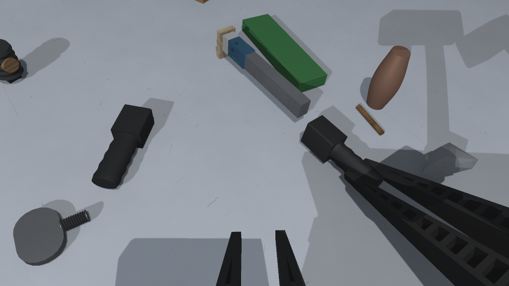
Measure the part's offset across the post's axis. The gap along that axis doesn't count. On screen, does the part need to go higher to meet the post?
Yes

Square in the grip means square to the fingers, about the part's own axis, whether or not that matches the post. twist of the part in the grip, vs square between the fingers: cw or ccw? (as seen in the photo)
cw

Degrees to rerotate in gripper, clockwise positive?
-12.2°

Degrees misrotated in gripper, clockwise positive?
+12.2°

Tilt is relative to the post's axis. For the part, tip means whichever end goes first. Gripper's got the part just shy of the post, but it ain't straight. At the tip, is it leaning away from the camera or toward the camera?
Toward
